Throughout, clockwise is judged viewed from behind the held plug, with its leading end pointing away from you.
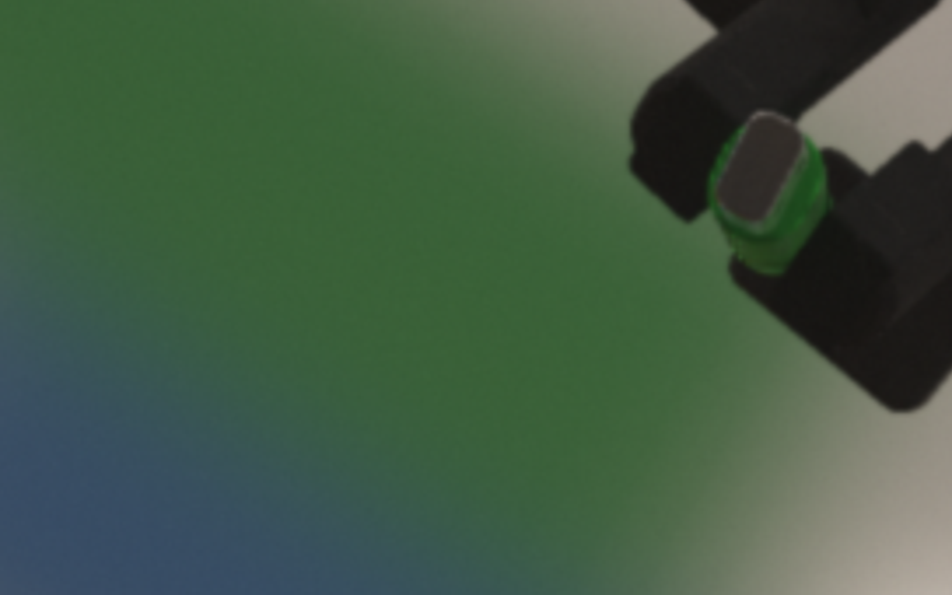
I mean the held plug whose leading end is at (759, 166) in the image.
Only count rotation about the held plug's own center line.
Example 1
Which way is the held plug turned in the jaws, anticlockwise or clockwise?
clockwise
